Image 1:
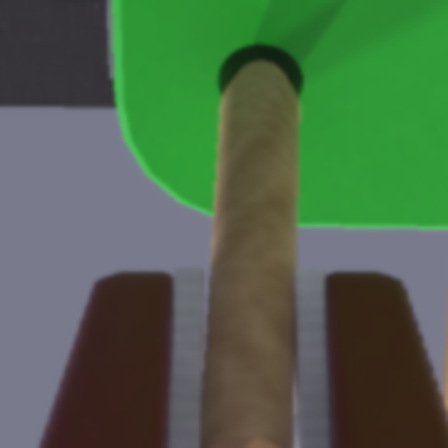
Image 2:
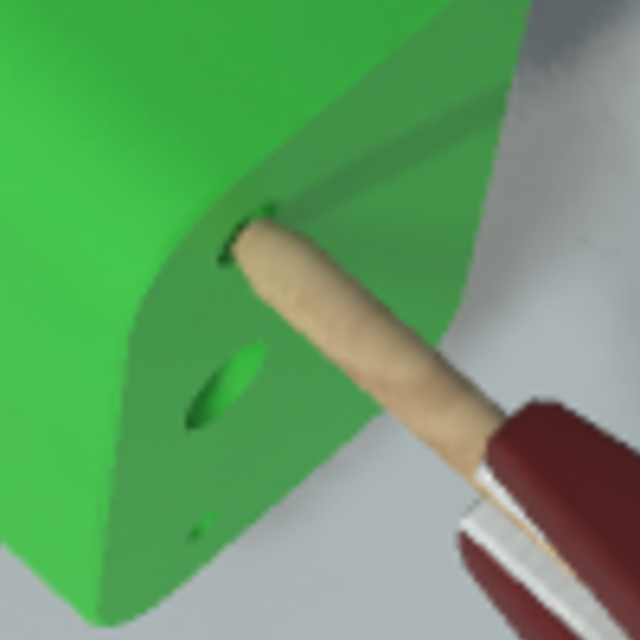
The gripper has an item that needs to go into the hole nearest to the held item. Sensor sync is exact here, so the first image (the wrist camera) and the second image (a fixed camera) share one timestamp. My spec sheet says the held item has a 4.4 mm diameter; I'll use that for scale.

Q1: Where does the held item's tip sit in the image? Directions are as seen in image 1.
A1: (261, 83)
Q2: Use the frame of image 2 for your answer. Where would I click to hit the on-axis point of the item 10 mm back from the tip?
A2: (374, 346)
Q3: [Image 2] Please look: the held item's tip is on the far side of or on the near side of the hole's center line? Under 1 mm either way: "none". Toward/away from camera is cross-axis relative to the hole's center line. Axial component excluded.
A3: none
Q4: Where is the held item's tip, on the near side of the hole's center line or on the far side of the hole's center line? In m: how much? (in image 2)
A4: 0.0000 m
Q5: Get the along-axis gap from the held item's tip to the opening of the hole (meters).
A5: 0.0002 m
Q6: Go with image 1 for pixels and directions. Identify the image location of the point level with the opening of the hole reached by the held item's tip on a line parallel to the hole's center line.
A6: (261, 81)
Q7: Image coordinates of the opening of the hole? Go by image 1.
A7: (260, 81)
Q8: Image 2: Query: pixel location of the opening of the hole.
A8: (248, 233)
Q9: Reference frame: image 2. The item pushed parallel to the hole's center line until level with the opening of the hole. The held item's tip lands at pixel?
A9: (248, 234)
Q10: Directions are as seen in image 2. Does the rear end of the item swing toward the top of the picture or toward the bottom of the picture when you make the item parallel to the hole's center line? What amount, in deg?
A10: 0°
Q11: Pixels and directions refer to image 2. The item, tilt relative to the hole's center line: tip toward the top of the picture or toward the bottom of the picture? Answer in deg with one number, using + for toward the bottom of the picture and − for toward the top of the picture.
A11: 0
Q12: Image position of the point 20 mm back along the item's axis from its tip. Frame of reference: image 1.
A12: (252, 283)
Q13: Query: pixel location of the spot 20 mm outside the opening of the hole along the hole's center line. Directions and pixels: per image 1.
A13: (250, 280)
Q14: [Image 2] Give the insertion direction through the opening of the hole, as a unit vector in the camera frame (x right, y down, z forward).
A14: [-0.67, -0.65, 0.35]
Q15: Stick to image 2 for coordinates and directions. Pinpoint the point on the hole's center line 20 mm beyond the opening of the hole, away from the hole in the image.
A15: (501, 456)
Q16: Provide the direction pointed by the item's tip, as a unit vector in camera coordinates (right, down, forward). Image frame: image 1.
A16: [0.02, -0.56, 0.83]
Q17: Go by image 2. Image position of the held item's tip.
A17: (250, 235)
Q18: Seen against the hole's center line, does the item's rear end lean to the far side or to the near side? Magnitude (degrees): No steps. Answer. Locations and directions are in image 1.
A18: 0°
